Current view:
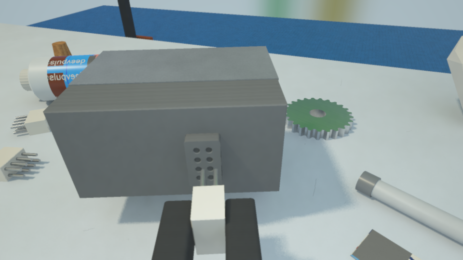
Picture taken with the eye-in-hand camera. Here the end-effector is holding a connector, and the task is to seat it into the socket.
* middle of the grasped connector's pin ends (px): x=210, y=183
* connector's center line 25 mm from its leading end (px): x=209, y=238
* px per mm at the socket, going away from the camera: 1.8
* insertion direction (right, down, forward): [-0.03, -0.55, 0.84]
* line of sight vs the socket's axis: 40 deg
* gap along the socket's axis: 7.8 mm
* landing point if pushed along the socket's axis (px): x=211, y=171
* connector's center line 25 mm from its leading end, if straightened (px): x=208, y=235
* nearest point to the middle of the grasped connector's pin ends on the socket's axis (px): x=203, y=177
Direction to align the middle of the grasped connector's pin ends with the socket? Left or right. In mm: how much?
left, 3.4 mm
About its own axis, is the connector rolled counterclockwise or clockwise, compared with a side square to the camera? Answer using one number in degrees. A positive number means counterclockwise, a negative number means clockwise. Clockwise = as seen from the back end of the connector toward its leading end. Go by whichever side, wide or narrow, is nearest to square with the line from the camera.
4
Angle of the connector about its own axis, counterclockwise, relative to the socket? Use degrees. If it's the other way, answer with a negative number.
0
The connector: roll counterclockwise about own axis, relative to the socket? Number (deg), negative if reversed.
0
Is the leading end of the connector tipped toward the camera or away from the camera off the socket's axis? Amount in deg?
toward, 4 deg
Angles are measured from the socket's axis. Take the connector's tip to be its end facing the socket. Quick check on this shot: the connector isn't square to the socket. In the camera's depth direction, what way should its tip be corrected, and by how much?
Away from the camera, 4°
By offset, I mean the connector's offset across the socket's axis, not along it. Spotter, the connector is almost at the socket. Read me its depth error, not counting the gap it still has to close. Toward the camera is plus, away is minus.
-3.5 mm
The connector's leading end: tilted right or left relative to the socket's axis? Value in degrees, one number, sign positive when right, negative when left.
-1
